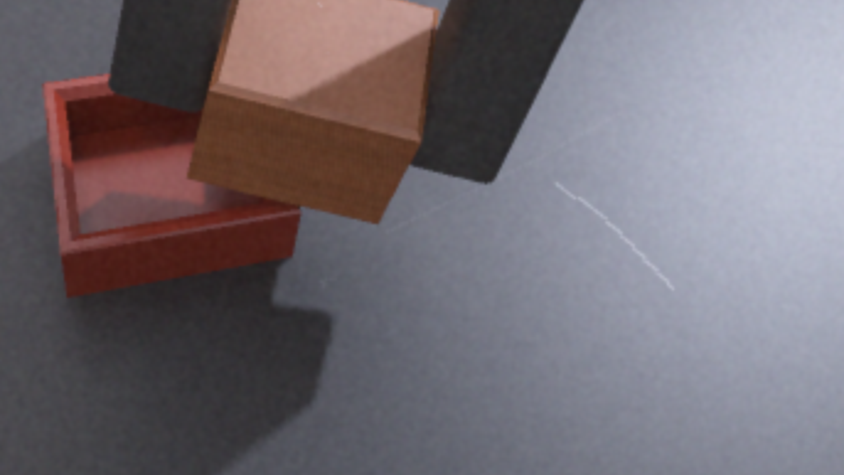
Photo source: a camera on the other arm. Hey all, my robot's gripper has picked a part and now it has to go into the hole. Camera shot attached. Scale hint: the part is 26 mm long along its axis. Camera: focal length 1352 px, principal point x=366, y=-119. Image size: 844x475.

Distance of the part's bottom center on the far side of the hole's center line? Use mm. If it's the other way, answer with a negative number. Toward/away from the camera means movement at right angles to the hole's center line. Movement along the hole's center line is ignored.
-1.1
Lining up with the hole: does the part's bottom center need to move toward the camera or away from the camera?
Away
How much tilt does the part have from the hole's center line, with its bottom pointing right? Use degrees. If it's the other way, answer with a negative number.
-5.5
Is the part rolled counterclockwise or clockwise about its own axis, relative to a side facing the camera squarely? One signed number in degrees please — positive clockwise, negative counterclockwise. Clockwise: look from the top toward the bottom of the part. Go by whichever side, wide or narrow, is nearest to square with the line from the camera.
-7.8
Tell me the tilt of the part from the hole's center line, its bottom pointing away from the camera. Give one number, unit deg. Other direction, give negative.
-1.3
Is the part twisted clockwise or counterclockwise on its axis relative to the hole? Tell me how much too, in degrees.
22.4° clockwise
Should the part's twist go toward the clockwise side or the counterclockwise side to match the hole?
counterclockwise
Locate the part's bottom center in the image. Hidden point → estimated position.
x=294, y=140
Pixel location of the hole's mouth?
x=169, y=145
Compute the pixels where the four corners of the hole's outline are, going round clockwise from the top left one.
x=64, y=96, x=250, y=69, x=277, y=196, x=80, y=230
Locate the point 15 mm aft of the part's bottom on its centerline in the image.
x=314, y=86
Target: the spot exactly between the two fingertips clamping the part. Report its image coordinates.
x=308, y=103
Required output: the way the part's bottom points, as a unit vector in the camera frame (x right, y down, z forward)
[-0.22, 0.62, 0.76]
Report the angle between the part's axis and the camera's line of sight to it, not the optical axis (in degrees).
29.7
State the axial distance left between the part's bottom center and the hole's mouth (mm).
6.8
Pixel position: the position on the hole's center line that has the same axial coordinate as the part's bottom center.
x=169, y=123
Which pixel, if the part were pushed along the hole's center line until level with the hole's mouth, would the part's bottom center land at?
x=291, y=161
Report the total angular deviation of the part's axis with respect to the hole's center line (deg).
5.7
